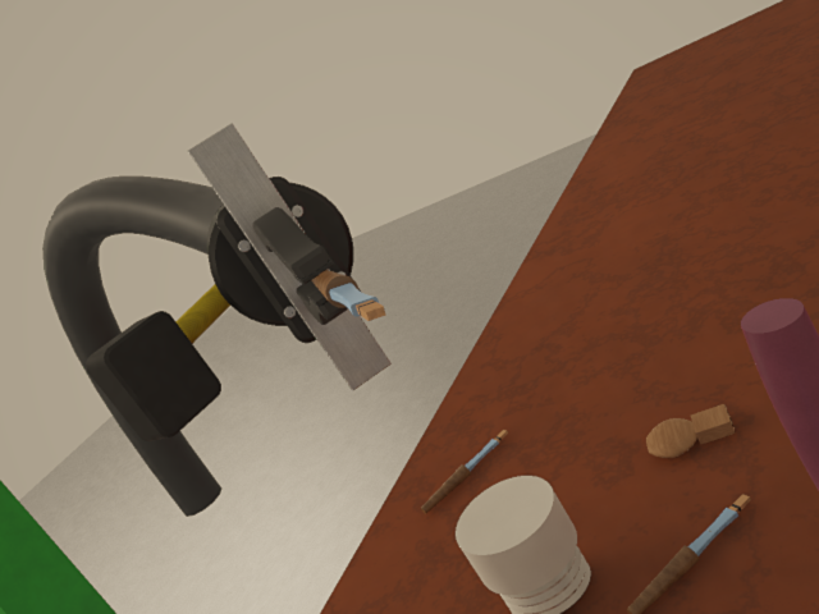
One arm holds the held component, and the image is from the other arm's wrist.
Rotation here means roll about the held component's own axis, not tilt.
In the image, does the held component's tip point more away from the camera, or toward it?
Toward

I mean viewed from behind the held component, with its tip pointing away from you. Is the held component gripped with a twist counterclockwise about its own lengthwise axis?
Yes

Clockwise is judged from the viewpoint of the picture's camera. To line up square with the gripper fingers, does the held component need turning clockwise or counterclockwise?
Counterclockwise

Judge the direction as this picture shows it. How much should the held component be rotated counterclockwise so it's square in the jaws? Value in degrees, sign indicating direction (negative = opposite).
16

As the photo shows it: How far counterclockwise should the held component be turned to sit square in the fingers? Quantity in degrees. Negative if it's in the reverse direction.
16
